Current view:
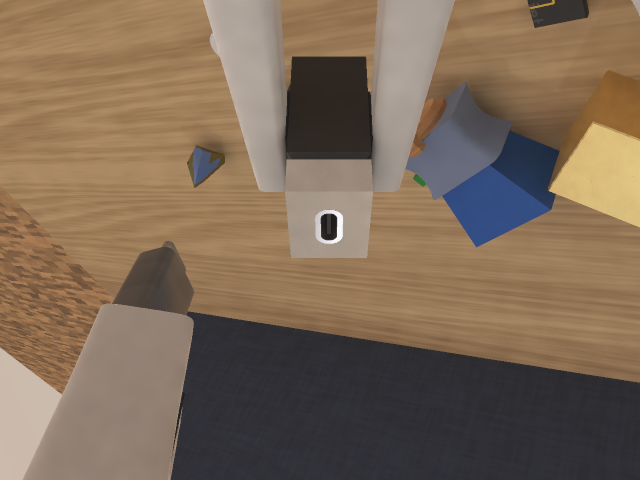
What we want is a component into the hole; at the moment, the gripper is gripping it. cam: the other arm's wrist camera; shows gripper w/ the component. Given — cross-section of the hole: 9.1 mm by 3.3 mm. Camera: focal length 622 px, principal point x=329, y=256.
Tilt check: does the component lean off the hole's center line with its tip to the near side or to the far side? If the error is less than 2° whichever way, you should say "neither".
far side
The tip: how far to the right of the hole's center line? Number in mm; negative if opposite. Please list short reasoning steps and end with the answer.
Tip at x=174, y=257, hole at x=329, y=227
Gap along the axis ≈ 2.1 mm
Pushed straight in, it lands at x=176, y=249
Its miss has a component of 150.4 px left
Scale that way ≈ 4.93 px/mm
Offset = 150.4 / 4.93 = 30.5 mm
So: -30.5
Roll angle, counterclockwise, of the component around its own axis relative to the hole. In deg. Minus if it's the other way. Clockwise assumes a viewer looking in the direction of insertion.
17
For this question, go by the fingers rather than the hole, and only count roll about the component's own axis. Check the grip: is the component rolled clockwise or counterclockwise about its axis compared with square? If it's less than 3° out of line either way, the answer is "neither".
counterclockwise
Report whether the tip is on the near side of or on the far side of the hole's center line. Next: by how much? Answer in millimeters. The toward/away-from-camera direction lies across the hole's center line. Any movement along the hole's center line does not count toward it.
far side, 12.5 mm
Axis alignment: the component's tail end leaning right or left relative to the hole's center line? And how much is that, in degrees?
left, 4°
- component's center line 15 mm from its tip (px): x=156, y=297
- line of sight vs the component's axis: 33°
